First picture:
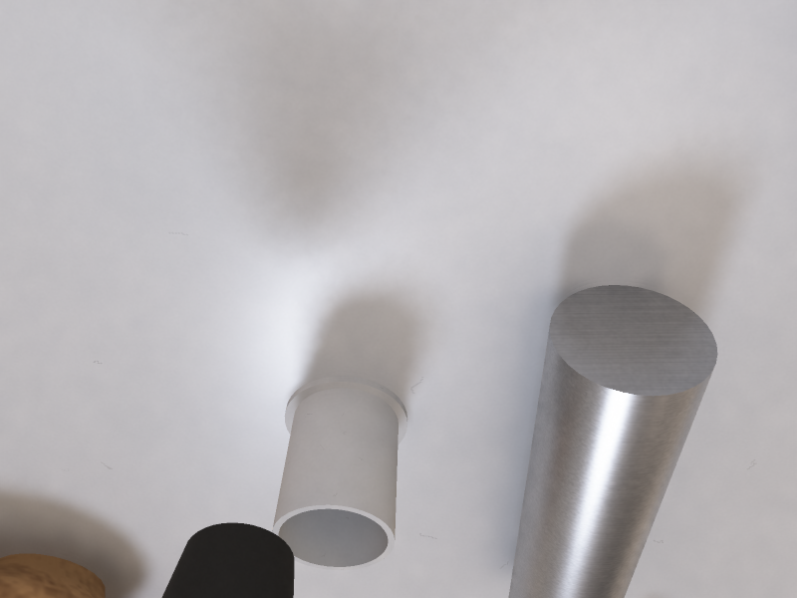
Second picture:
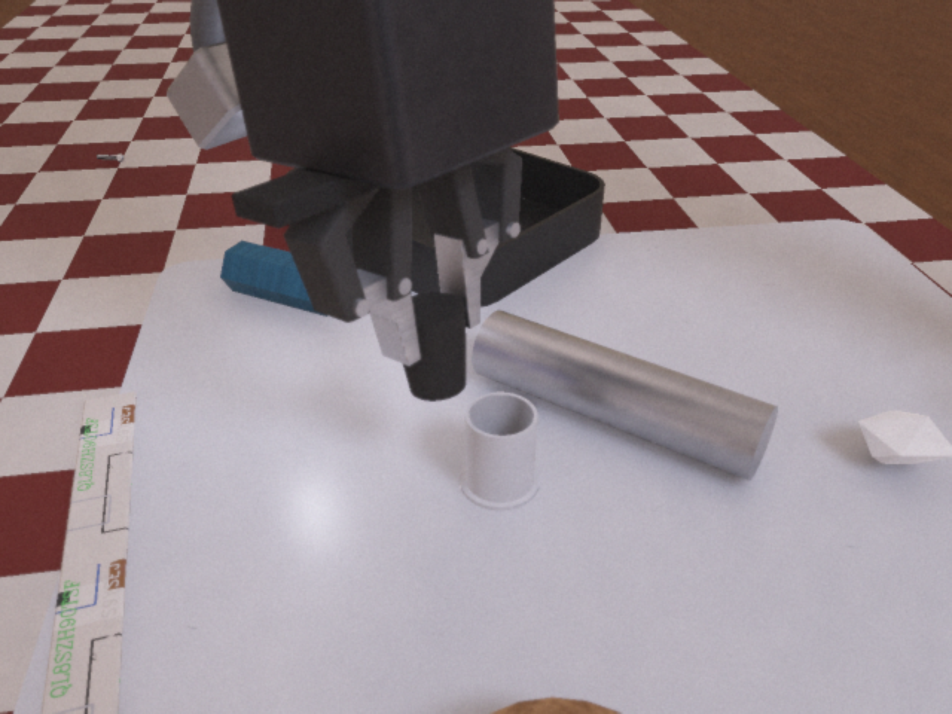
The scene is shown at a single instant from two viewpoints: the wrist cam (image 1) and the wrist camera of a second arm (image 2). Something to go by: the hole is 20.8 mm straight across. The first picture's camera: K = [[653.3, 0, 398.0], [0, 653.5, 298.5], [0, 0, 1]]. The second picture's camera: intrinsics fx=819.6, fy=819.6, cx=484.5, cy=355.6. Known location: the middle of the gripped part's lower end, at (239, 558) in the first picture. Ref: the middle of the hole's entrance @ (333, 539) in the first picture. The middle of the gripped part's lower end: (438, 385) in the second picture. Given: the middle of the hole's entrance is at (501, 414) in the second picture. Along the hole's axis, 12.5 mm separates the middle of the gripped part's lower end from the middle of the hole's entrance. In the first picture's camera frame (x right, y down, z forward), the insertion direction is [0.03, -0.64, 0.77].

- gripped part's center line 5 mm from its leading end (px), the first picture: (233, 587)
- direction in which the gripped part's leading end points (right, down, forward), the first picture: [0.00, -0.53, 0.84]
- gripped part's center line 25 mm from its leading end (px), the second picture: (428, 313)
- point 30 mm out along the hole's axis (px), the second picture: (503, 336)
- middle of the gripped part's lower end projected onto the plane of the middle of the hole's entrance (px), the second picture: (438, 417)
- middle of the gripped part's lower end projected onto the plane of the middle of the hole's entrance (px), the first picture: (254, 491)
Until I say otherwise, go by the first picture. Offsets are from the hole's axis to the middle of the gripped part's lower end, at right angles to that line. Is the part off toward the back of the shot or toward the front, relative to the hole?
Toward the front
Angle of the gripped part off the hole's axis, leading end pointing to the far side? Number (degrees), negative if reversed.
8
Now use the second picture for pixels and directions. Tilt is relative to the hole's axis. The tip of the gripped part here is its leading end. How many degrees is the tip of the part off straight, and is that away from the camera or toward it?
6°, toward the camera
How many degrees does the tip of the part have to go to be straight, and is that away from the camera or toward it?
6°, away from the camera
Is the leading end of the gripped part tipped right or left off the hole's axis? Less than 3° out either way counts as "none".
right
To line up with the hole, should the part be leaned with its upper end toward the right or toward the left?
Its upper end should be leaned toward the right.
